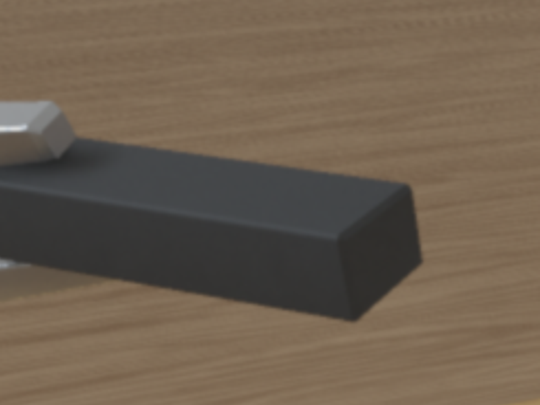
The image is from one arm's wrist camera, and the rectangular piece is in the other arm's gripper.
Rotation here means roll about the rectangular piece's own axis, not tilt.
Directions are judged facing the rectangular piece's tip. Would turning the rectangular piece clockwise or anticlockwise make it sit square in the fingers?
anticlockwise
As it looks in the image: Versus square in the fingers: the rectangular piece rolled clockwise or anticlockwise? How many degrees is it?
clockwise, 10 degrees
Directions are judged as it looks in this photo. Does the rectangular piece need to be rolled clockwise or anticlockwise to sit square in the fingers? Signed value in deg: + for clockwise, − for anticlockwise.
-10
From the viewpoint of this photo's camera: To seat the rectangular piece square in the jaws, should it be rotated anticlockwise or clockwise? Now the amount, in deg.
anticlockwise, 10 degrees
